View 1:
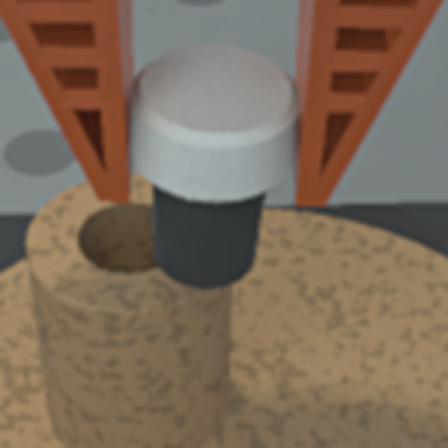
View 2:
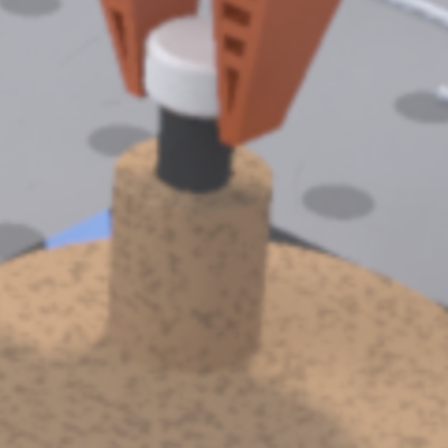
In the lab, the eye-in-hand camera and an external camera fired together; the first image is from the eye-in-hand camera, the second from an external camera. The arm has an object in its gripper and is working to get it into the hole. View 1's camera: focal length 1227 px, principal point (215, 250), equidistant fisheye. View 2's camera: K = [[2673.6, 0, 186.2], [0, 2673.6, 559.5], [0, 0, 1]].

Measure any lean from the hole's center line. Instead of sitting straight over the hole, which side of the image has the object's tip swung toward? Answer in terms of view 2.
Left
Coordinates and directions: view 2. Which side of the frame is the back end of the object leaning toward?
Right
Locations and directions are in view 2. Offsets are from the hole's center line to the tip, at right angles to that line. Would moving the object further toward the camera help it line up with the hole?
No
